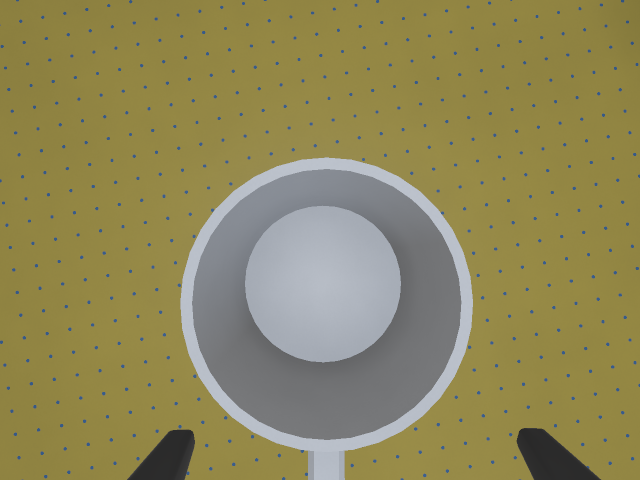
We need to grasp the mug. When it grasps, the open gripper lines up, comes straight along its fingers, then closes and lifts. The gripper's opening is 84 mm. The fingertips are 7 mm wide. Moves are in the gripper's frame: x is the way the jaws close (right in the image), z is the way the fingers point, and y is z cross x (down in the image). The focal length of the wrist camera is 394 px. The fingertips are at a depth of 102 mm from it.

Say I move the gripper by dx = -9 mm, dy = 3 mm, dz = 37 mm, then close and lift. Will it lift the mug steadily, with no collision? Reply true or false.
true

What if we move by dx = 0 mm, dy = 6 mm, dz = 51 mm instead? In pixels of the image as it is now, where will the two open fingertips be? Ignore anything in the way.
(234, 336) and (452, 335)

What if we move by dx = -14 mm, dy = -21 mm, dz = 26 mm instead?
(165, 314) and (445, 313)

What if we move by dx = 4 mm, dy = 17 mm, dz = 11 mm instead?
(224, 449) and (502, 447)

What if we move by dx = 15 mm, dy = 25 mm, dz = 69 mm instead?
(280, 346) and (467, 346)
